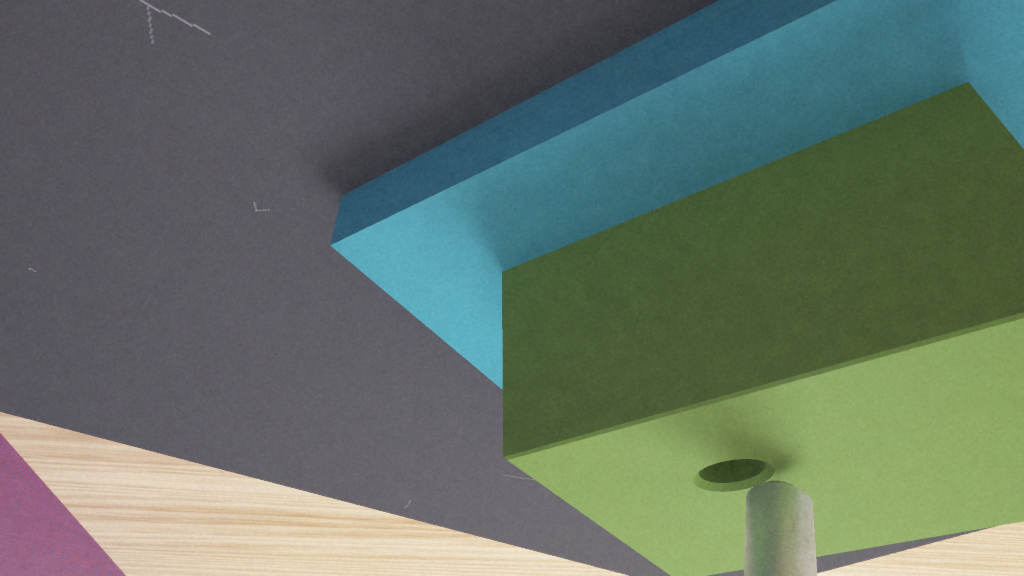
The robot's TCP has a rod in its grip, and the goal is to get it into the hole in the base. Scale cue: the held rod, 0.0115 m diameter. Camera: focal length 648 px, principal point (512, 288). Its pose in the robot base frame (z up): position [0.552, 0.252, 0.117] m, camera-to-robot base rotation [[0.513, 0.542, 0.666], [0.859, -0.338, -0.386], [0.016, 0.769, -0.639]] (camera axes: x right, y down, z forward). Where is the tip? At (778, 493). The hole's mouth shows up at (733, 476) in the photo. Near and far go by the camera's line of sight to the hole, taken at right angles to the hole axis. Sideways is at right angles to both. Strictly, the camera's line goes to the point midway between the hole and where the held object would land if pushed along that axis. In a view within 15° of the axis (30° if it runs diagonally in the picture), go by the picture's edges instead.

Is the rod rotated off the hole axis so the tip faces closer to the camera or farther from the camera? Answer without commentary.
farther
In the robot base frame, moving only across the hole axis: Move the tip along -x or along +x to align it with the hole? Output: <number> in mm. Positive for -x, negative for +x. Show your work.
Move right ≈ -7.2 mm, along [0.16, 0.99, 0.00]
Move farther from the camera ≈ -2.6 mm, along [0.99, -0.16, 0.00]
x: -7.2 × 0.16 + -2.6 × 0.99 = -3.7 mm
So: 3.7
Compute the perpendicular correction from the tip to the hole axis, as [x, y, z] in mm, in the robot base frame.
[-3.7, -6.7, 0.0]
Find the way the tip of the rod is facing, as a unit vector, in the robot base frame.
[0.30, 0.17, -0.94]
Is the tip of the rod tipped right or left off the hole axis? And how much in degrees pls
13° right
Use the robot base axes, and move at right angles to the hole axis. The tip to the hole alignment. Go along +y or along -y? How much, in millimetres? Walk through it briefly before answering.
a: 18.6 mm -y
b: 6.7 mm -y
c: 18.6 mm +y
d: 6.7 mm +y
Move right ≈ -7.2 mm, along [0.16, 0.99, 0.00]
Move farther from the camera ≈ -2.6 mm, along [0.99, -0.16, 0.00]
y: -7.2 × 0.99 + -2.6 × -0.16 = -6.7 mm
So: b
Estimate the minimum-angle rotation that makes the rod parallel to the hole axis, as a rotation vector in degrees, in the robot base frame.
[-10, 18, 0]
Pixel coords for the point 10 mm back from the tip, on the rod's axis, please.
(779, 541)
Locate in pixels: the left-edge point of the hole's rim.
(700, 481)
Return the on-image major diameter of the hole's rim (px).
67
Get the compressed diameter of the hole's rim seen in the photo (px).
26
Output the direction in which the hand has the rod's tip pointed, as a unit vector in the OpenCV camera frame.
[0.29, -0.61, 0.73]
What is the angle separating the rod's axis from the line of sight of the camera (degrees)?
54
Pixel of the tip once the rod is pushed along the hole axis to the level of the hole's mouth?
(773, 474)
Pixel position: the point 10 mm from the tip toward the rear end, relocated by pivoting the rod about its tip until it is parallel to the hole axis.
(794, 548)
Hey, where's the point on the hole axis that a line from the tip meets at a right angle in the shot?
(737, 494)
